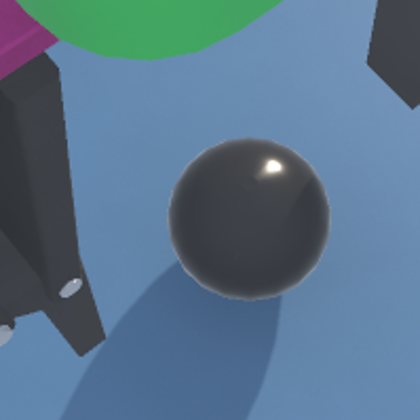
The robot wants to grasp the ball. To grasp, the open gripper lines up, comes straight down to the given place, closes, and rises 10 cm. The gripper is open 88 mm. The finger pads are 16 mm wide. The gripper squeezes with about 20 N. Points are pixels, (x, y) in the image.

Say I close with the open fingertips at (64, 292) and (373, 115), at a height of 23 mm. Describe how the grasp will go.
It's held firmly, and lifts cleanly.
